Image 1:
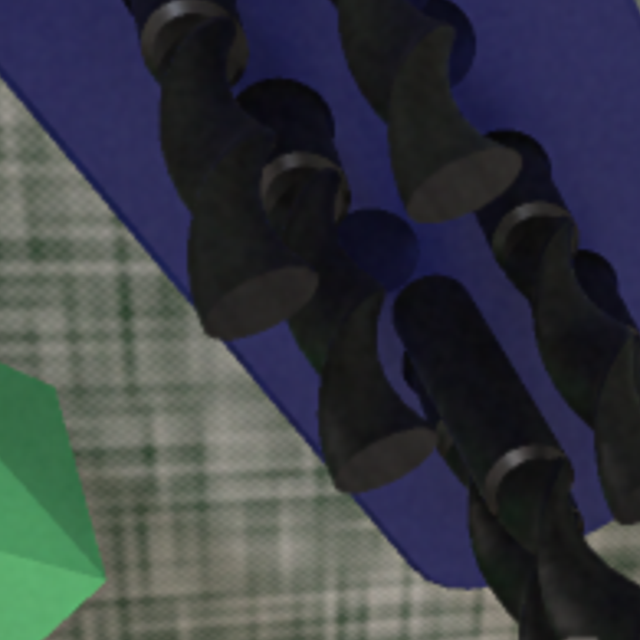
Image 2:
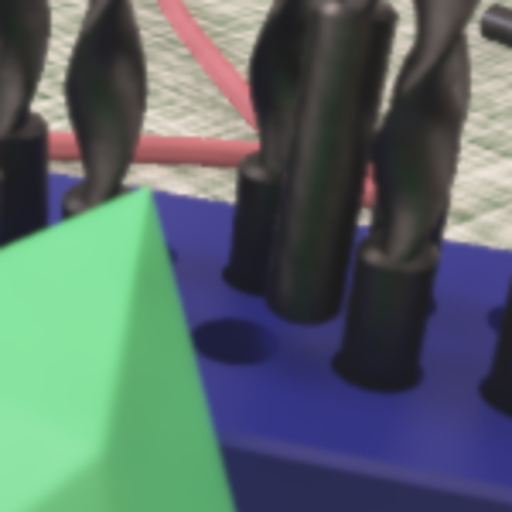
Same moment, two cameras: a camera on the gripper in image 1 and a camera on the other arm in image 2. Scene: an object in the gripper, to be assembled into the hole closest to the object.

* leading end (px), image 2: (301, 311)
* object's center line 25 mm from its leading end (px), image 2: (343, 76)
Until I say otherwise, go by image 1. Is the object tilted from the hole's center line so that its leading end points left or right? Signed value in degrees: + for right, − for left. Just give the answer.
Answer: -5
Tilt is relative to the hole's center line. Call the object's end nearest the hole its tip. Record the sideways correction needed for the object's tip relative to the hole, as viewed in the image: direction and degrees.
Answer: Right, 5°
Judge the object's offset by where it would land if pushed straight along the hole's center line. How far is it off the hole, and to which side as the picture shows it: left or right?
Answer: 4 mm to the right
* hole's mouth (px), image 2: (234, 341)
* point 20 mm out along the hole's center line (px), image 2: (253, 164)
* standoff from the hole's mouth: 4 mm
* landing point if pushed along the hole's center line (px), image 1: (423, 289)
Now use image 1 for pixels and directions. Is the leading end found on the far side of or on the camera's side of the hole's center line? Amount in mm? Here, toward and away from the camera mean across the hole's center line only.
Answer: far side, 6 mm
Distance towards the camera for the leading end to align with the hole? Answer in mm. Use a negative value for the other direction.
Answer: 6
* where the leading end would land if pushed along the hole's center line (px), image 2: (297, 341)
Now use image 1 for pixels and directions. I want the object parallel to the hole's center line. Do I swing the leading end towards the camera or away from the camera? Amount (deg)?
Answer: away, 1°
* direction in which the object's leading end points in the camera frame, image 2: [-0.12, 0.87, 0.48]
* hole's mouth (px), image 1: (369, 253)
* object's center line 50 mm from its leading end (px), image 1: (602, 614)
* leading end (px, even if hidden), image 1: (430, 308)
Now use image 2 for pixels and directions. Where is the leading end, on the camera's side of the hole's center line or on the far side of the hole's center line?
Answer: far side
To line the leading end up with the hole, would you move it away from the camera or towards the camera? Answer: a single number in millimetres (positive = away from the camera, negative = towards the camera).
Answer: -1
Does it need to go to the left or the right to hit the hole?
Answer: left
